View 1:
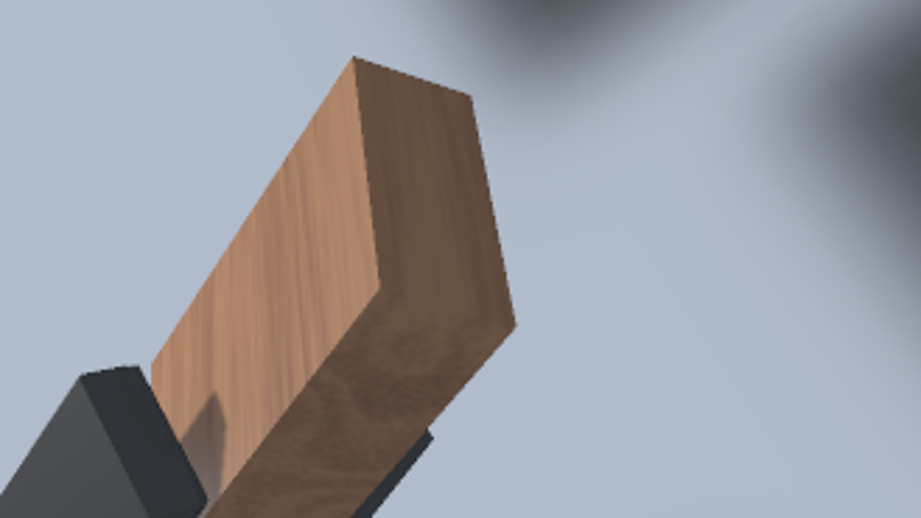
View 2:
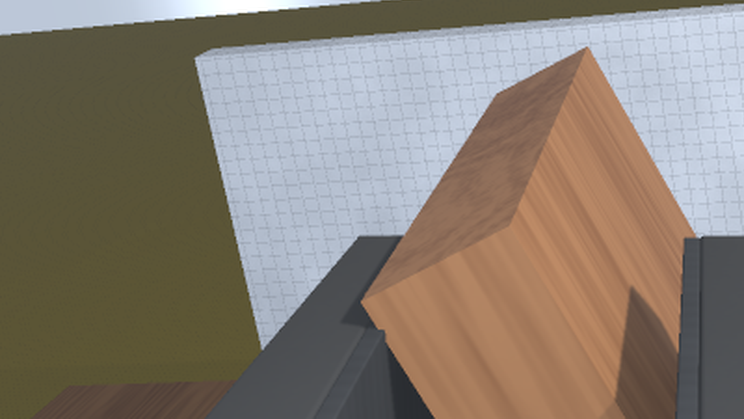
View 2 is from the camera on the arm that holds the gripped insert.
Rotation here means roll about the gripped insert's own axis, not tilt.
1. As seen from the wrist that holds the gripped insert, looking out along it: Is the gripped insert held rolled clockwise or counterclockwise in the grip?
counterclockwise
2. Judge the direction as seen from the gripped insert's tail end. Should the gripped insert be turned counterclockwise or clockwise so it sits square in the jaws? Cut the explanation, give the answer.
clockwise
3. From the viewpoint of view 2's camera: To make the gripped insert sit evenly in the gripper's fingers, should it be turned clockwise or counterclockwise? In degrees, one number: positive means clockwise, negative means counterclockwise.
28.1
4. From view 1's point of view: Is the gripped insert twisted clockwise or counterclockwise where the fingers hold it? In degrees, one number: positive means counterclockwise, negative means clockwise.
-28.1
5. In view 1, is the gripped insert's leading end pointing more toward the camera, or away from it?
toward
